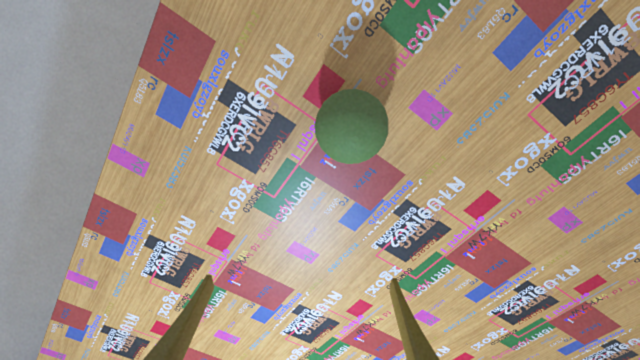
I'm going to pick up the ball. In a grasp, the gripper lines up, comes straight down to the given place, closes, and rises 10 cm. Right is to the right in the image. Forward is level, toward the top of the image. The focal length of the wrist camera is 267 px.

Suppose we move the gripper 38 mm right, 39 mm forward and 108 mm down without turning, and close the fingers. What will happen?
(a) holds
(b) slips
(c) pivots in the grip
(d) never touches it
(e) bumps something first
b

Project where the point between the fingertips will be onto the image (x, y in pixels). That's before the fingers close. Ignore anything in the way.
[355, 143]

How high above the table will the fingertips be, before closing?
60 mm

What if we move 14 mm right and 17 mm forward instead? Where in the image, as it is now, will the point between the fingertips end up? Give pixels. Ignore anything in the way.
[327, 259]

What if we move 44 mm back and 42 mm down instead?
[307, 278]

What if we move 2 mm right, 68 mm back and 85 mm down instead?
[312, 260]

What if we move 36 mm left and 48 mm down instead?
[254, 226]

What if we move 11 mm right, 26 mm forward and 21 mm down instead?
[322, 219]

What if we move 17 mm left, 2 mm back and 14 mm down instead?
[273, 265]
